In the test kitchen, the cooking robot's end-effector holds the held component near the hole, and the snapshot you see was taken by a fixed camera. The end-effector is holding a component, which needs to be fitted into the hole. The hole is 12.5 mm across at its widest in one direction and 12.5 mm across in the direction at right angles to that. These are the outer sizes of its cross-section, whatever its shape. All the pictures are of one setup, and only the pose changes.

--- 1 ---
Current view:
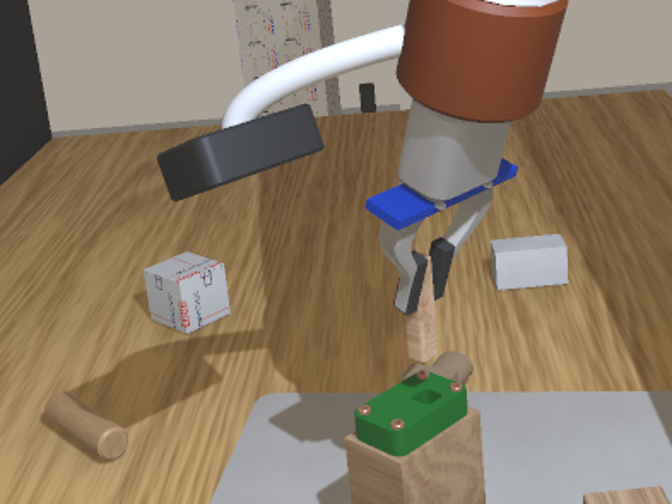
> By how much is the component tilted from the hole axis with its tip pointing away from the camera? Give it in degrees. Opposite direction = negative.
0
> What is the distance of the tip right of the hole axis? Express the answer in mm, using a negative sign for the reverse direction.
0
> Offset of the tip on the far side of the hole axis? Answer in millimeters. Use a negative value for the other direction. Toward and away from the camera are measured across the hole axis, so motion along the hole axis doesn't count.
0
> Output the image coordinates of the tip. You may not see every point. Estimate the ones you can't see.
[423, 356]
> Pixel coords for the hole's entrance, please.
[426, 396]

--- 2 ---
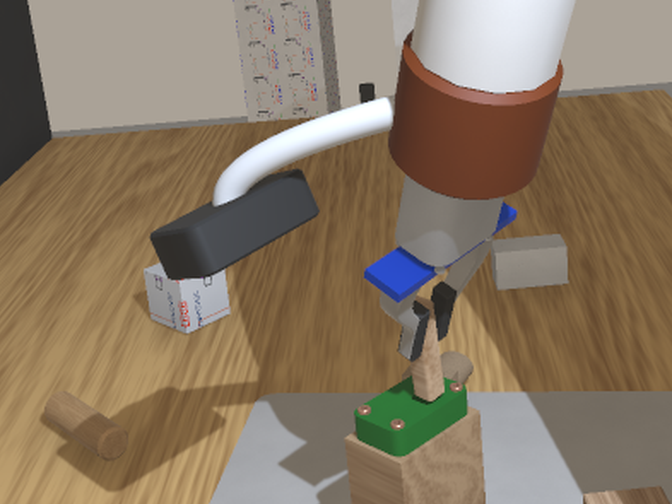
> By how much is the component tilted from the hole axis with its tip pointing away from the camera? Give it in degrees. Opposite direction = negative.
+8
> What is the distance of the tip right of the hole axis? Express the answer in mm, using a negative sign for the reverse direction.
+2
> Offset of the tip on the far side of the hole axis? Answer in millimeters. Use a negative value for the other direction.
-2
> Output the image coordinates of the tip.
[429, 393]
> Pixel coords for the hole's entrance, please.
[426, 396]

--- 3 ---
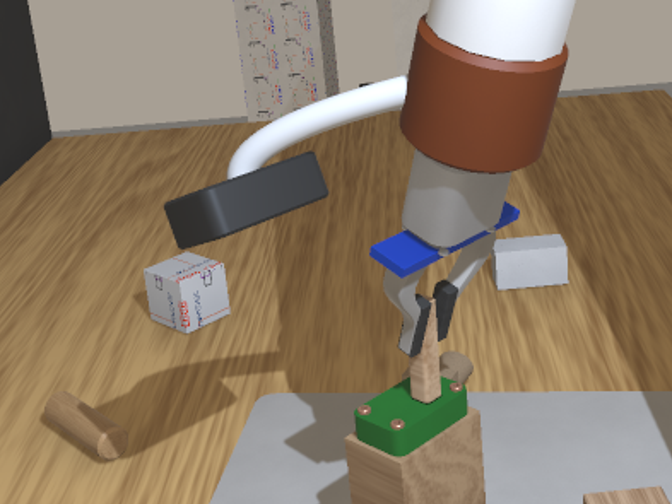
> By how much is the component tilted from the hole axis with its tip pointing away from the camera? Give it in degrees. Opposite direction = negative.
0
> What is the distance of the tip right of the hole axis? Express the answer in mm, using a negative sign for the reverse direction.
0
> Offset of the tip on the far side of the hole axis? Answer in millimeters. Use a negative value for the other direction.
0
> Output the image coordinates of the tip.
[426, 396]
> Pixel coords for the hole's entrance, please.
[426, 396]

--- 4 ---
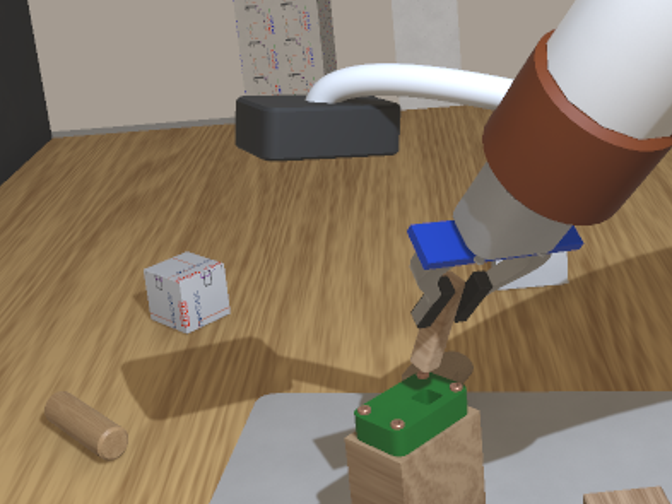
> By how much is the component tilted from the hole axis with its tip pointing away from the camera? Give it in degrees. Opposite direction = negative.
+13
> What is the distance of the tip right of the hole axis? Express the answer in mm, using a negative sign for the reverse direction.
0
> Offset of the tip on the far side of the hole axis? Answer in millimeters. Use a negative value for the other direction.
+1
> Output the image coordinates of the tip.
[424, 363]
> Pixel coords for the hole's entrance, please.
[426, 396]

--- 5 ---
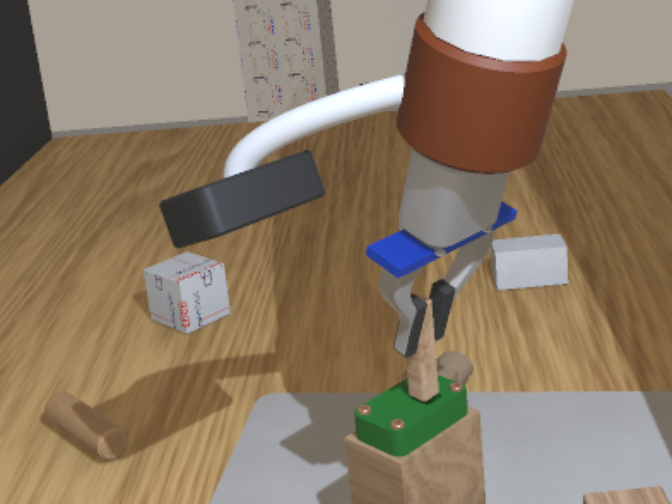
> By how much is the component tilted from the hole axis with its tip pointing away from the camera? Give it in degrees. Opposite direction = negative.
+5
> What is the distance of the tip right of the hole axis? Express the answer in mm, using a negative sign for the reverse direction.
-1
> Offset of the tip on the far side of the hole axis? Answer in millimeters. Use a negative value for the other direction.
+1
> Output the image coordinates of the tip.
[424, 393]
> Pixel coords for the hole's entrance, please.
[426, 396]
